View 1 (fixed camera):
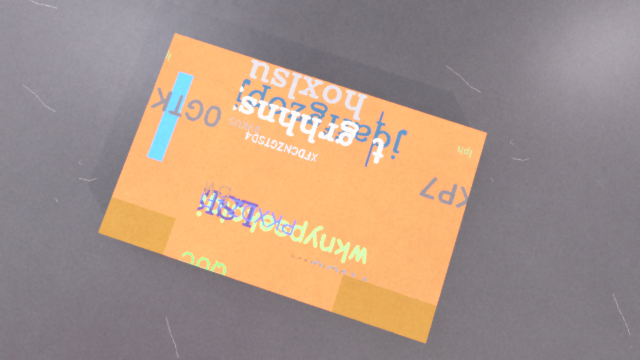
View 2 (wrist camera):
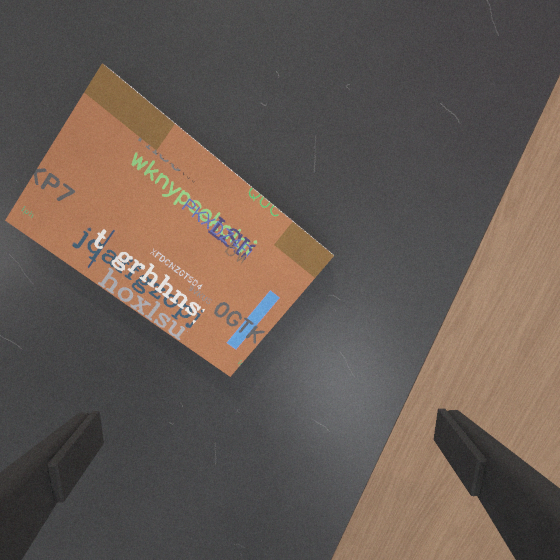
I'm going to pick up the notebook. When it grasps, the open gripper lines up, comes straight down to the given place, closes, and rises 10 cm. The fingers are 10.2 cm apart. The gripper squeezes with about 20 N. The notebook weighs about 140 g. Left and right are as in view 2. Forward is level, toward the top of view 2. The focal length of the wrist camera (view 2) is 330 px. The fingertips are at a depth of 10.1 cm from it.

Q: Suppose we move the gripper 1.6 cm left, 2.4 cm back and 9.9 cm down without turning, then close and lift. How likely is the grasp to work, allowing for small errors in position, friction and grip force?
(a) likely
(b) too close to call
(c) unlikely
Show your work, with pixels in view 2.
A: Open fingertips: [161, 351] and [327, 351]
Their height above the table: 0.6 cm
Way in: clear.
The fingers overlap it by 0.7 cm from their tips.
They meet a corner or a slope.
That's too steep for friction to hold.
Answer: c

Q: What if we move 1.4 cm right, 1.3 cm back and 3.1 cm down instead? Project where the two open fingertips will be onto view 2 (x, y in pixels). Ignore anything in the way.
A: [179, 402] and [428, 400]

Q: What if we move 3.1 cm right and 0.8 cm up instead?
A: [199, 445] and [555, 441]

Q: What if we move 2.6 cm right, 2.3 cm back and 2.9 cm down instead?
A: [208, 427] and [456, 425]
